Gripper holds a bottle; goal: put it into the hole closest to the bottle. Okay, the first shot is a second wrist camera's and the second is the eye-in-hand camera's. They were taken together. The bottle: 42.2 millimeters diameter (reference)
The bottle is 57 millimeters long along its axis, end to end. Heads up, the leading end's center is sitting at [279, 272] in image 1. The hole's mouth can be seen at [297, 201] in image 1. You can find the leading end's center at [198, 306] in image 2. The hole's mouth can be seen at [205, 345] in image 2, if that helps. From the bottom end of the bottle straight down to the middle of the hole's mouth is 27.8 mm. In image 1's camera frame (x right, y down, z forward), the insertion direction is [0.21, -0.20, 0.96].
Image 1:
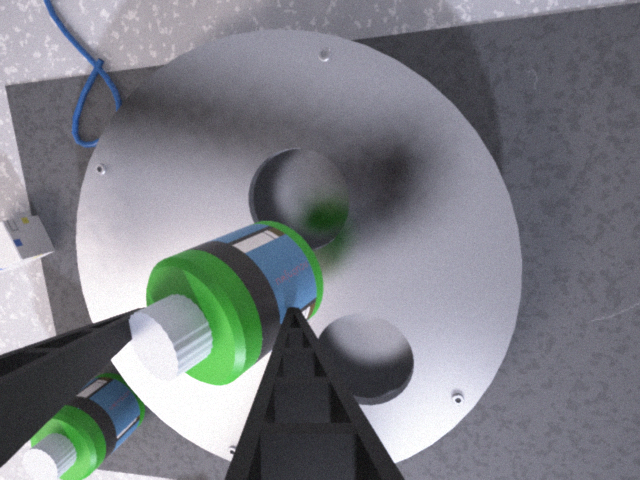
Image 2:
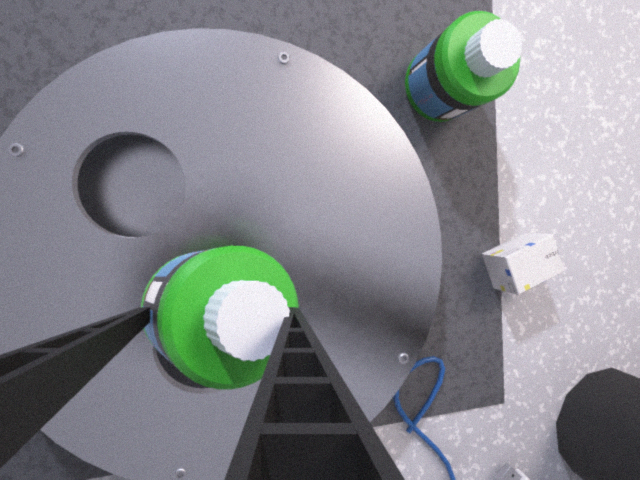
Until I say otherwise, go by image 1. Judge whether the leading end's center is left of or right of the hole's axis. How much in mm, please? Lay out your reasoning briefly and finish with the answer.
Leading end at [279, 272], hole at [297, 201]
Gap along the axis ≈ 27.8 mm
Pushed straight in, it lands at [298, 255]
Its miss has a component of 0.5 px right
Scale that way ≈ 2.16 px/mm
Offset = 0.5 / 2.16 = 0.2 mm
Answer: Right, 0.2 mm

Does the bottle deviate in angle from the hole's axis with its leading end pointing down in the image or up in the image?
Up

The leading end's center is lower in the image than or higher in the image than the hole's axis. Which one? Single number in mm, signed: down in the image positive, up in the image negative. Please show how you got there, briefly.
Leading end at [279, 272], hole at [297, 201]
Gap along the axis ≈ 27.8 mm
Pushed straight in, it lands at [298, 255]
Its miss has a component of 53.4 px down in the image
Scale that way ≈ 2.2 px/mm
Offset = 53.4 / 2.2 = 24.3 mm
Answer: 24.3

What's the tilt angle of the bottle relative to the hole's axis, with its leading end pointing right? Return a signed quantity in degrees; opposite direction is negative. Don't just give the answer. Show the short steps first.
Leading end at [279, 272]
50 mm back along its center line: [172, 335]
If it were straight, that would be at [221, 325]
The difference has a component of 57.4 px left
At about 3.35 px/mm, that's 57.4 / 3.35 = 17.1 mm
Its rear end leans asin(17.1 / 50) = 20° that way, so its leading end points right
Answer: 20
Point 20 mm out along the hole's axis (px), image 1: [284, 207]
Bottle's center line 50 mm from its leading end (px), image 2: [246, 318]
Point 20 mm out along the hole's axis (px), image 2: [202, 360]
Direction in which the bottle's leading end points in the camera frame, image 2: [-0.53, 0.08, 0.84]
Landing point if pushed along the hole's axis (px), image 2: [204, 293]

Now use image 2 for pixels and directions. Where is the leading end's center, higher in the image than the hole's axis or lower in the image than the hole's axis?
Higher

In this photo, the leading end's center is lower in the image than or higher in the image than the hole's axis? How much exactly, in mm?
Higher, 24.3 mm
